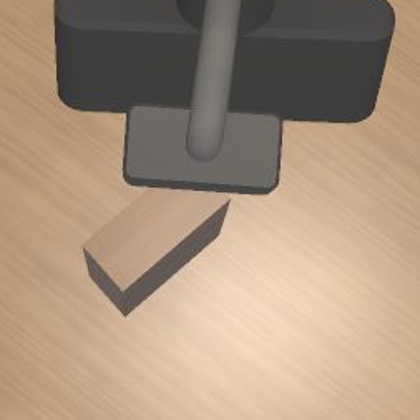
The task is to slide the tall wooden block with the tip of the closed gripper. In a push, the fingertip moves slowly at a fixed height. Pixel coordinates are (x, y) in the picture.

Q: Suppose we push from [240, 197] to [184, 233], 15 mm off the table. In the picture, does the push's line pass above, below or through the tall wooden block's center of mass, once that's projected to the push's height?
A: Through it

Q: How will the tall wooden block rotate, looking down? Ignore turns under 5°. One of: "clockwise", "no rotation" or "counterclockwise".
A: no rotation
